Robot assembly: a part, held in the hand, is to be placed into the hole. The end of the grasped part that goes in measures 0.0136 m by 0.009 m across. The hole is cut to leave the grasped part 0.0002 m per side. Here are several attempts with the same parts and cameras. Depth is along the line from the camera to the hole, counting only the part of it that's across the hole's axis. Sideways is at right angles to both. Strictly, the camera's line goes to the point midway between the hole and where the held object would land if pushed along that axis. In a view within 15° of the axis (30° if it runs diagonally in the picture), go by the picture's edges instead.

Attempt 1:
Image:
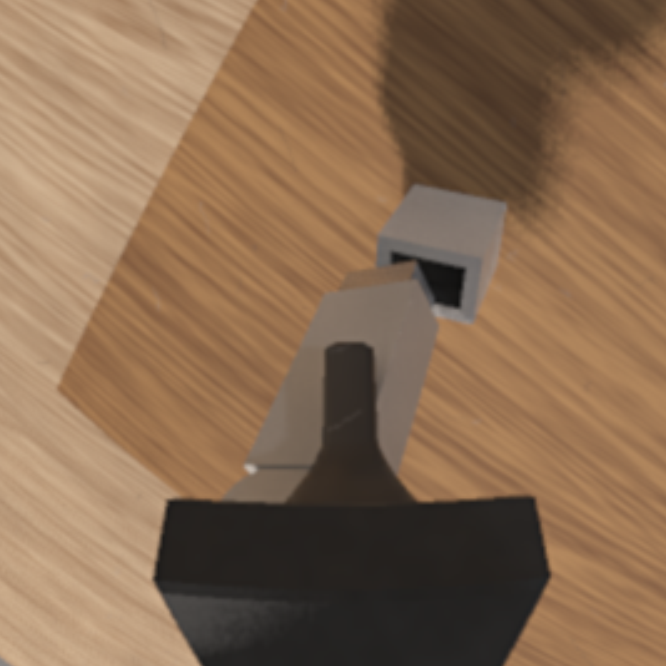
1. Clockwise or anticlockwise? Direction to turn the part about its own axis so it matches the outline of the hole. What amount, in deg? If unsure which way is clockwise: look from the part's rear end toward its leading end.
Clockwise, 23.9°
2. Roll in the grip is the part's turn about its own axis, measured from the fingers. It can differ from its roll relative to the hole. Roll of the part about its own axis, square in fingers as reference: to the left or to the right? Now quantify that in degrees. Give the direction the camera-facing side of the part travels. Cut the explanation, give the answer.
Left, 23.9°
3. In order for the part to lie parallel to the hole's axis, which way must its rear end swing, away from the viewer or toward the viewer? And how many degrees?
Toward, 4.7°
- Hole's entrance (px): [425, 280]

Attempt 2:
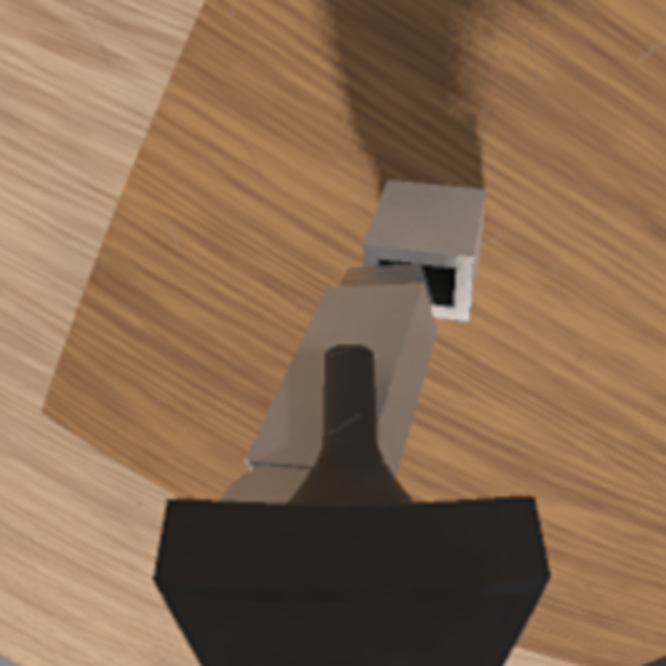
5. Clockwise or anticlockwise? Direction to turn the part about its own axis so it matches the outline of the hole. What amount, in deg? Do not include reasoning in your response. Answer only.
Clockwise, 15.0°
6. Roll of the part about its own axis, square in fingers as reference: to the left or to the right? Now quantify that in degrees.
Left, 17.0°
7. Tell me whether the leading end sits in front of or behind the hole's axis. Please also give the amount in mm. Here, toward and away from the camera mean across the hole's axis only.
Behind, 1.3 mm
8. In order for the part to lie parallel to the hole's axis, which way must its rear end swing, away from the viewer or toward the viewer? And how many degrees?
Toward, 2.3°
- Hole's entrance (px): [416, 283]

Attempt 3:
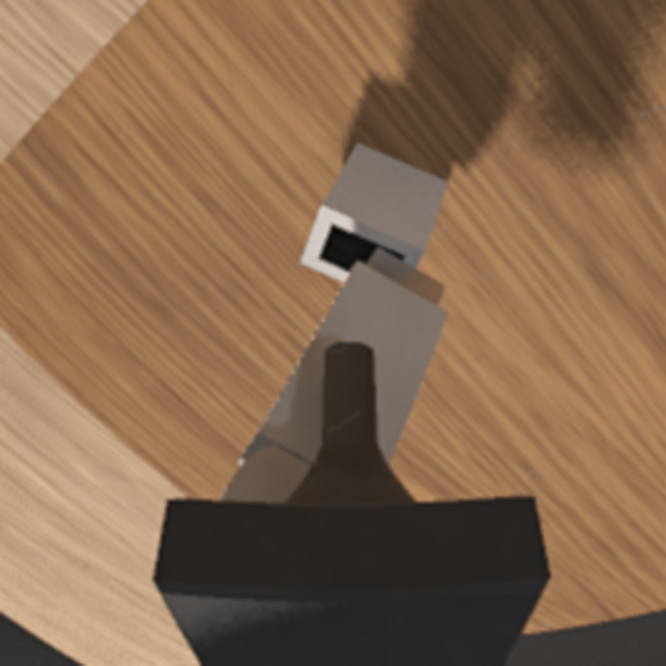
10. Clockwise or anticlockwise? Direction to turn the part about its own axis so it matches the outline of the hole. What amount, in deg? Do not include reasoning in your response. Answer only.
Anticlockwise, 5.6°
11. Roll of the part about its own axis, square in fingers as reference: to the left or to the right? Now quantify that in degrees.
Right, 23.3°
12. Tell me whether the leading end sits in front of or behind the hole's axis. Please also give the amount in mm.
Behind, 0.5 mm
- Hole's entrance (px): [360, 257]

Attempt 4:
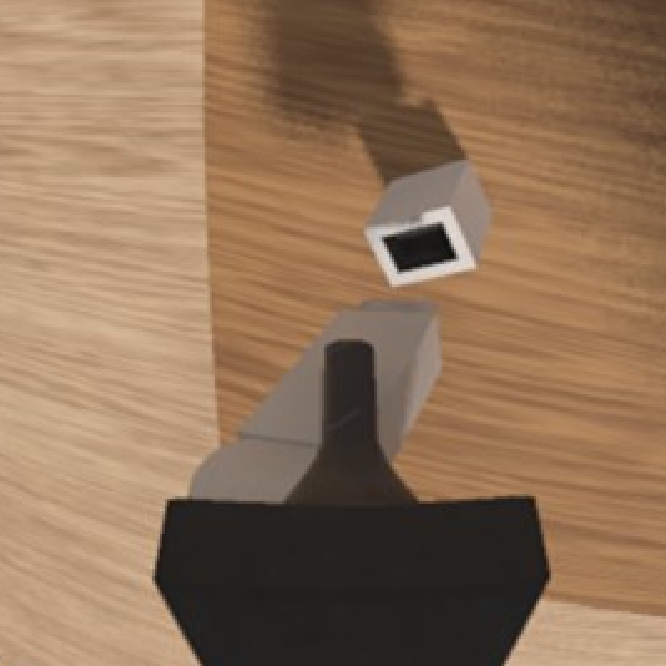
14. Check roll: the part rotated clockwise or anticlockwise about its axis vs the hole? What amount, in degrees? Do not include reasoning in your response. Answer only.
Clockwise, 14.3°
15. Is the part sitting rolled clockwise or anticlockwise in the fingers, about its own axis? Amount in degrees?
Anticlockwise, 13.9°
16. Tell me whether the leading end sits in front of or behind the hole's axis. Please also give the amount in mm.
Behind, 2.9 mm
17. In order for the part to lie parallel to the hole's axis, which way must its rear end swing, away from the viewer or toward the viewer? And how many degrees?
Away, 7.2°
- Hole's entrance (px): [419, 248]

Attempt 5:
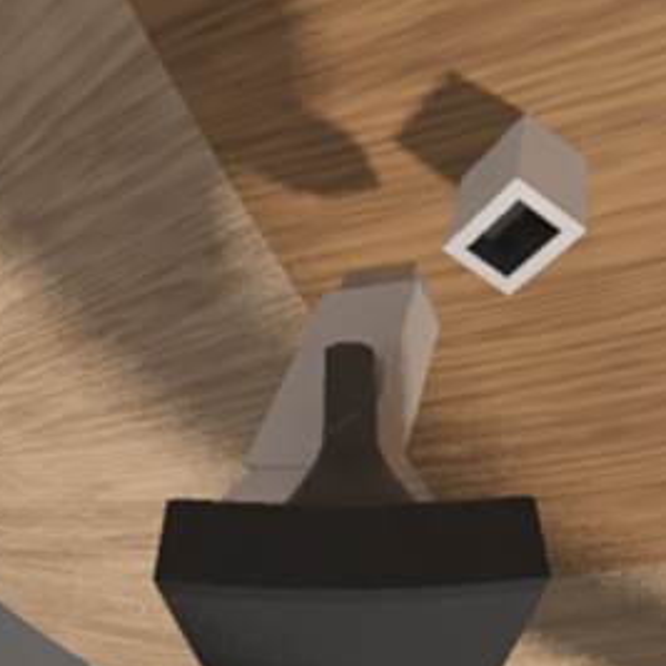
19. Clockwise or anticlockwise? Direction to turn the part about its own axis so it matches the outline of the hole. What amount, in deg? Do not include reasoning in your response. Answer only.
Anticlockwise, 33.5°
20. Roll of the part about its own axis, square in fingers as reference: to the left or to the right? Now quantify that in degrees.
Left, 23.1°
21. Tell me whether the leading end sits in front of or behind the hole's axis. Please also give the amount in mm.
Behind, 16.2 mm
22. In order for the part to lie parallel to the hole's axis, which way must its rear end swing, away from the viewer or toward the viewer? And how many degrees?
0.0°
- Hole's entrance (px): [512, 240]

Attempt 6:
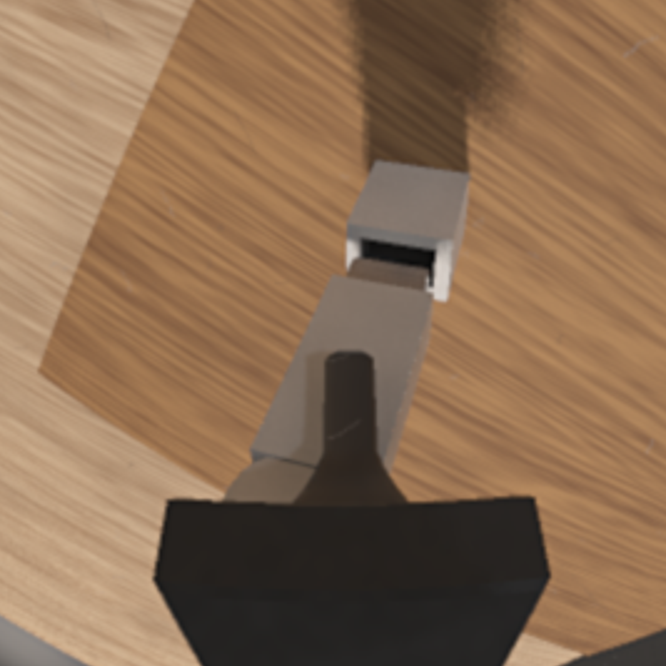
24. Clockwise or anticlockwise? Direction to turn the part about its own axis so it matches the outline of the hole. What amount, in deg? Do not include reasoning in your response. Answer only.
0.0°
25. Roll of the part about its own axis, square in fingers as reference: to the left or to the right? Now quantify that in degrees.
0.0°
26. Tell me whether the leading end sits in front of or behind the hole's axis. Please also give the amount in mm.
0.0 mm
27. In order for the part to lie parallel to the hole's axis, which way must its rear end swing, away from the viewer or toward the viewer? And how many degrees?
0.0°
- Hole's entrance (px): [397, 263]

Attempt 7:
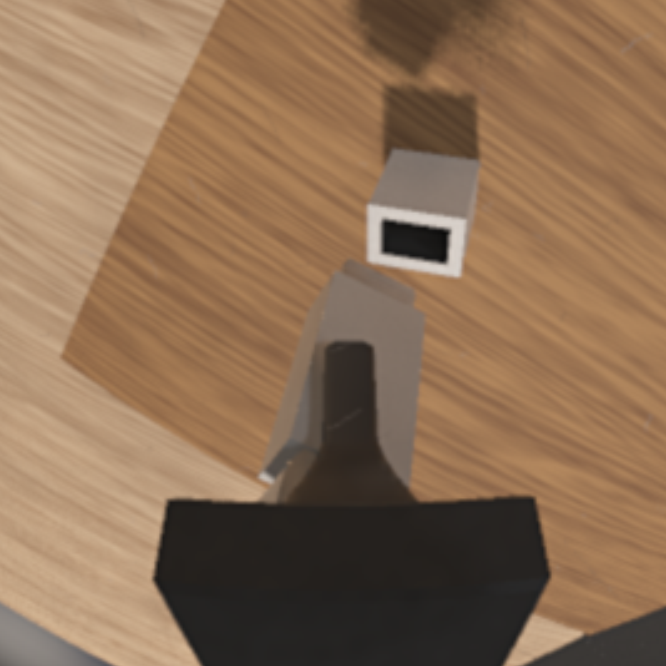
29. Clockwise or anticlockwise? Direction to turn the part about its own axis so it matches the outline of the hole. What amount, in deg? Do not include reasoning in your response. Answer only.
Anticlockwise, 26.1°
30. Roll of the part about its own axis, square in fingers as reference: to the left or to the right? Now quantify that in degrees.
Right, 26.5°
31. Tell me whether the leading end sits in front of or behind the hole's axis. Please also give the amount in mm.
In front, 0.7 mm
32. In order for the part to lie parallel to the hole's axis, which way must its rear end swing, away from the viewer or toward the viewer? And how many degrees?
Away, 6.9°
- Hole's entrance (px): [414, 241]

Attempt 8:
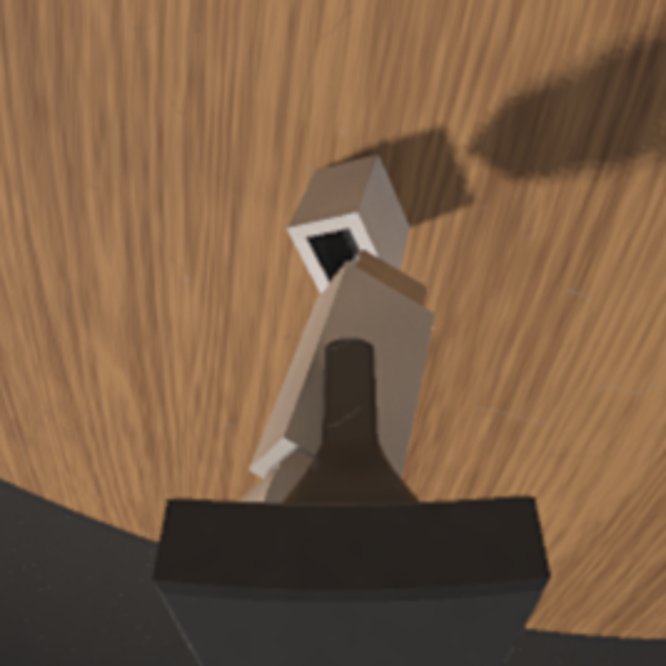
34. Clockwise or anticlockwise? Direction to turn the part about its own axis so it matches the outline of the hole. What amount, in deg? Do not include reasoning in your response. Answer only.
Clockwise, 36.8°
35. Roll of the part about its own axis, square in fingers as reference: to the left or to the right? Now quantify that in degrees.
Right, 30.3°
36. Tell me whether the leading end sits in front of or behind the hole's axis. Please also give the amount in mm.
In front, 5.5 mm
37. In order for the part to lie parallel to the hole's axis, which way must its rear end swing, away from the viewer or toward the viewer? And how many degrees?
Toward, 0.3°
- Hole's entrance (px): [341, 261]
